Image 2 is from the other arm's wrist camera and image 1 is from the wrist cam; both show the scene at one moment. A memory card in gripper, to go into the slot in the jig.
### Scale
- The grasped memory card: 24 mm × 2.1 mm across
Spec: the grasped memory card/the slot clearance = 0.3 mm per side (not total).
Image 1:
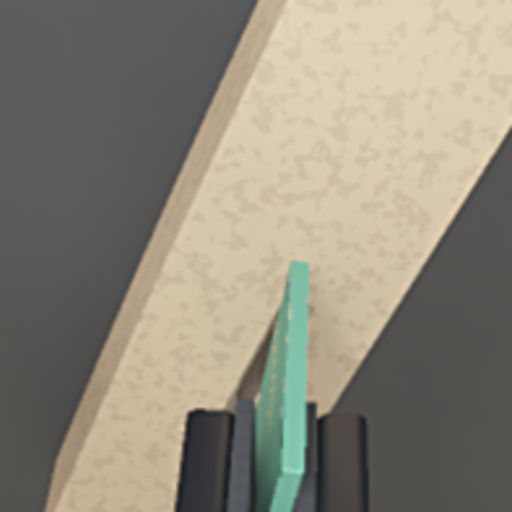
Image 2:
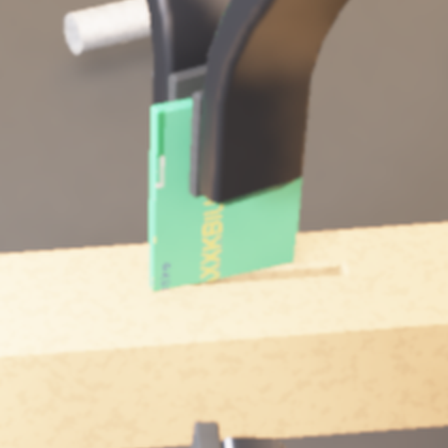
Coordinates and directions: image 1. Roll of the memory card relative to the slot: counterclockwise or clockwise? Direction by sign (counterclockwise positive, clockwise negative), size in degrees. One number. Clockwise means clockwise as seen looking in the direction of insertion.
+13

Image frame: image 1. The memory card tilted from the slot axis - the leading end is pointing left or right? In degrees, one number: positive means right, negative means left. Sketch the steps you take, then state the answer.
Leading end at (281,338)
20 mm back along its center line: (275,461)
If it were straight, that would be at (275,461)
The difference has a component of 0.0 px left
At about 9.38 px/mm, that's 0.0 / 9.38 = 0.0 mm
Its back end leans asin(0.0 / 20) = 0° that way
Final answer: 0

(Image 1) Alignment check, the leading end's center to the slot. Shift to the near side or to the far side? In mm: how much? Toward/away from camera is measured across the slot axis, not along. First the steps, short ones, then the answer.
Image 1: leading end at (281,338), slot at (258,376)
Image 2: leading end at (221,275), slot at (266,273)
Let g be the gap along the axis, d the offset away from image 1's camera, and s the offset to the right in image 1
s ≈ 2.5 mm
In image 1 it looks -4.7 mm out along the axis: 0.69 g + 0.73 d - 0.01 s = -4.7
In image 2 it looks -6.9 mm across the axis (right is positive): 0.82 d - 0.57 s = -6.9
Solving: g = 0.3 mm, d = -6.7 mm
Final answer: Far side, 6.7 mm

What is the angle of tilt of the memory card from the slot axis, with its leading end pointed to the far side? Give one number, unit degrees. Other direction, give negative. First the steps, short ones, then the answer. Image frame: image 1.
If it were straight, the memory card would be seen about 41° from end-on
It's seen about 41° from end-on
Its back end leans 41 - 41 = 0°
Final answer: 0

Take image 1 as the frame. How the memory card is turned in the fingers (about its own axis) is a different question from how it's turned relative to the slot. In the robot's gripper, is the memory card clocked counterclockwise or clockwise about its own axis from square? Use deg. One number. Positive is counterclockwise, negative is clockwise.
-9

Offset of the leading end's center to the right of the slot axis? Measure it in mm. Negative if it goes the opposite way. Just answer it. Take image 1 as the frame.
+2.5

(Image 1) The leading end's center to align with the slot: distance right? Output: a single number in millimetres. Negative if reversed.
-2.5

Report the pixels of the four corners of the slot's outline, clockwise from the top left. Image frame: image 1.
(287,302), (309,309), (232,442), (212,436)

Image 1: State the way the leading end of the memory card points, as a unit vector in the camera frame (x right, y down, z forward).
[0.02, -0.64, 0.77]

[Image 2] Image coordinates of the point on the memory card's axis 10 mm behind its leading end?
(224,221)

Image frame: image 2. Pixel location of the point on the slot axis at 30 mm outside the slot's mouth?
(279,104)

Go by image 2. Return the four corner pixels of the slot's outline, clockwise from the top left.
(187,273), (341,262), (345,272), (190,283)

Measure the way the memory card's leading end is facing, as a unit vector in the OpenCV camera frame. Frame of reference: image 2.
[0.04, 0.81, 0.58]

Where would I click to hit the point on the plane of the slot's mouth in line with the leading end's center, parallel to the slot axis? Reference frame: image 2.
(221,276)

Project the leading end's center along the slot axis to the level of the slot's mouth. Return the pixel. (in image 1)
(281,337)

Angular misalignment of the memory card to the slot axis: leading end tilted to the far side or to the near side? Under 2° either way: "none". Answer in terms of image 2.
none
